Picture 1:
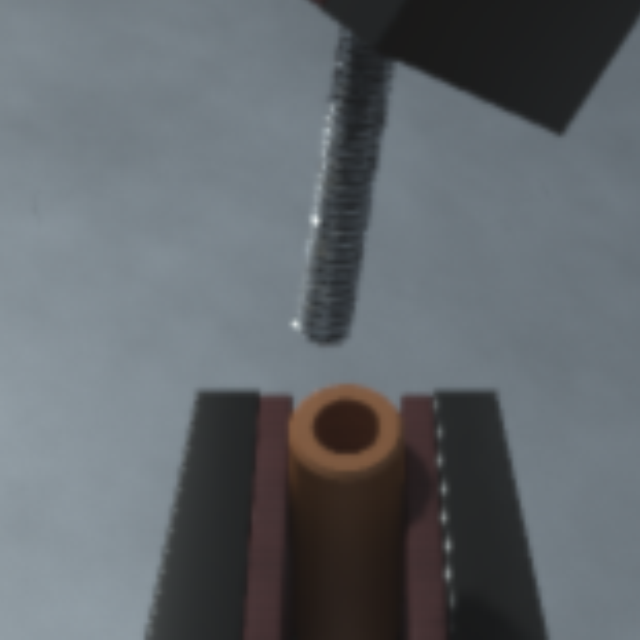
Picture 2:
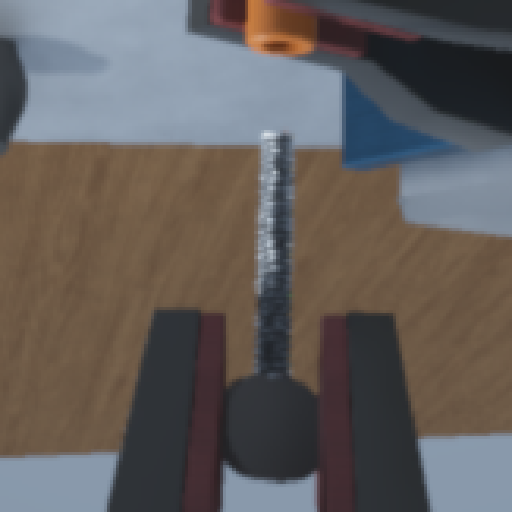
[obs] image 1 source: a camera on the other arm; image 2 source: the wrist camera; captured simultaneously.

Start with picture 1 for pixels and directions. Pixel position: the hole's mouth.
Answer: (346, 426)
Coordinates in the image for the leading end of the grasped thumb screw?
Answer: (322, 328)
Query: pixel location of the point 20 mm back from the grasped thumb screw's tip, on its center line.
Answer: (364, 65)
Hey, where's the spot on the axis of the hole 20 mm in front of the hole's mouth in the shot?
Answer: (346, 196)
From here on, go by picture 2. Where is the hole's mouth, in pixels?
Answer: (281, 46)
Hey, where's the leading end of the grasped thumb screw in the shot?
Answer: (278, 136)
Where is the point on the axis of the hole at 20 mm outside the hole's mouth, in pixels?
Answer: (277, 230)
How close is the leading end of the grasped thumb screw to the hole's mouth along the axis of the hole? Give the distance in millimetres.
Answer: 9.8 mm
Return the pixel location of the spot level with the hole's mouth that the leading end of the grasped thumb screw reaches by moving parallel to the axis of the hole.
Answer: (279, 51)
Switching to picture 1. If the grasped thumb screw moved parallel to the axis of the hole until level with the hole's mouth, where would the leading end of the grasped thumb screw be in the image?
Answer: (323, 438)
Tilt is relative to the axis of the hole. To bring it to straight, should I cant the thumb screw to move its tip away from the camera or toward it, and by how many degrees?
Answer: Tip away from the camera, 6°
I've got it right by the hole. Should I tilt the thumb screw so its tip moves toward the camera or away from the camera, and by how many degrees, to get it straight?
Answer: Tip away from the camera, 6°
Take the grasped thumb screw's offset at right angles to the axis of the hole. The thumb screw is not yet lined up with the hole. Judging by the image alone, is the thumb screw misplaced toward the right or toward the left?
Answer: Toward the left
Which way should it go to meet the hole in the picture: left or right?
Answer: Right
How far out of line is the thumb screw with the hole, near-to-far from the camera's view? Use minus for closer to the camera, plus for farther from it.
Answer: -1.0 mm
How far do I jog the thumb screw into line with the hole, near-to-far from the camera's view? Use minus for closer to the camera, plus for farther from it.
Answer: +1.0 mm
